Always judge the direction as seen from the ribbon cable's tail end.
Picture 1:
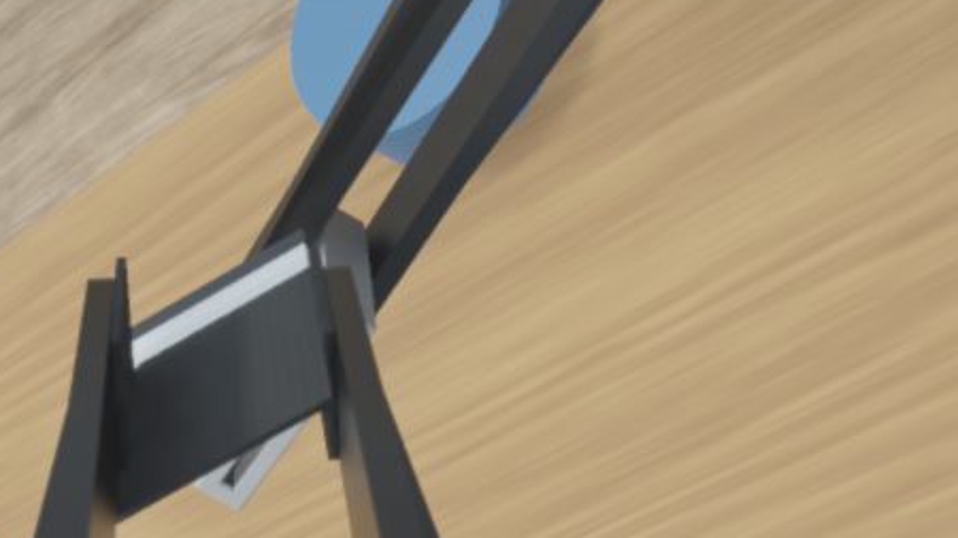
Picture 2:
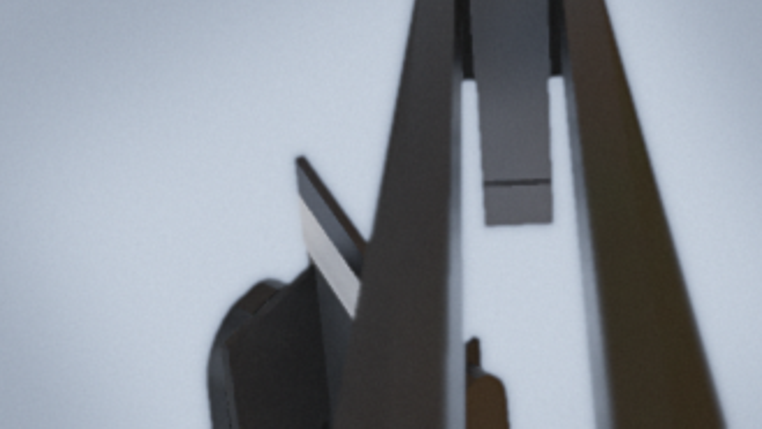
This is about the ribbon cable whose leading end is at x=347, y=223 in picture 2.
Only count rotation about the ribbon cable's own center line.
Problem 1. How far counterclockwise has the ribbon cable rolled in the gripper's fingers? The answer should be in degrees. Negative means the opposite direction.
29
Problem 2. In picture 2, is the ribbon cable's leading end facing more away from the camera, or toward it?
toward
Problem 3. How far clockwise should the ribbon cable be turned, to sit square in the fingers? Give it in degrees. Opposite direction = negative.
29
